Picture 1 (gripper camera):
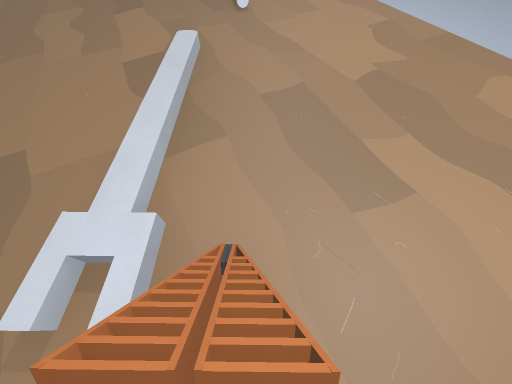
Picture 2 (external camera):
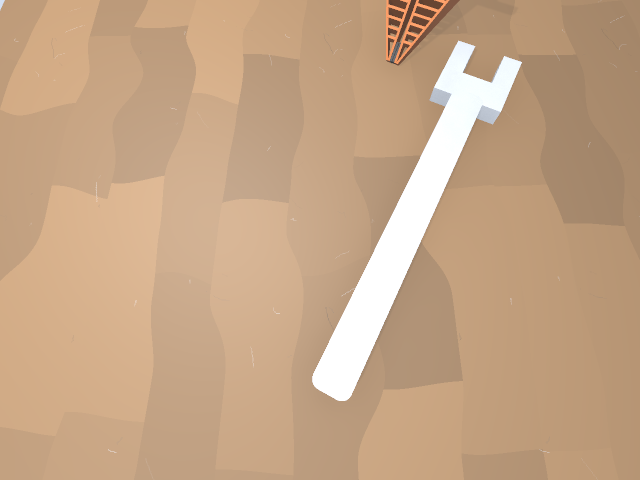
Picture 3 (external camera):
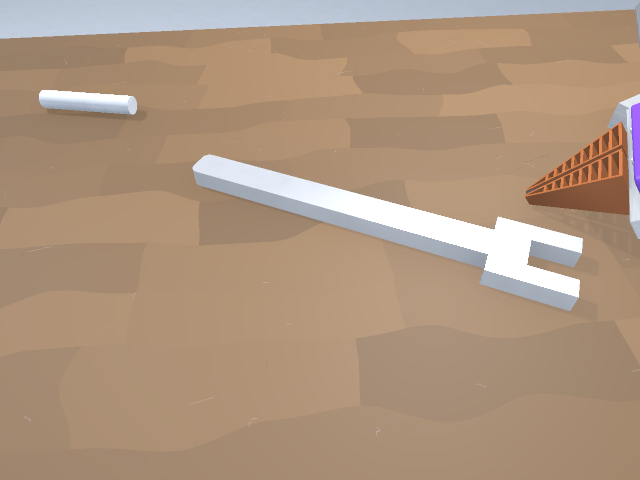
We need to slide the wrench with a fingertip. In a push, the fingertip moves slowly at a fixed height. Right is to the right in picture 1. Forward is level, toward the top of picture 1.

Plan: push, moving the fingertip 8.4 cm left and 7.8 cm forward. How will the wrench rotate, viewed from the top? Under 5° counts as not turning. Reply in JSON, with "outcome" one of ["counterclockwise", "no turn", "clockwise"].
{"outcome": "clockwise"}

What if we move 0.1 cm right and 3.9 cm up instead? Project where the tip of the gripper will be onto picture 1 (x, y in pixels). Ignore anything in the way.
(219, 217)
